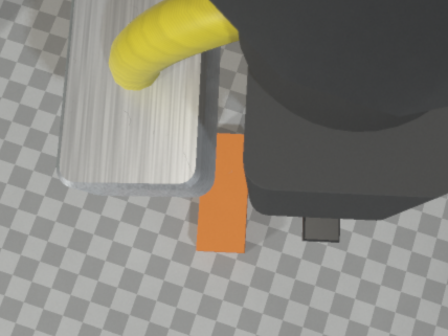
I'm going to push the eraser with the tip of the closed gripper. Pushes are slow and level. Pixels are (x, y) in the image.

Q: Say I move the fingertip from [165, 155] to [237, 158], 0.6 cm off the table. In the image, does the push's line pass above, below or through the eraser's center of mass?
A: Above it

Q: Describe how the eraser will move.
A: It slides, and turns clockwise by about 35° (seen from above).
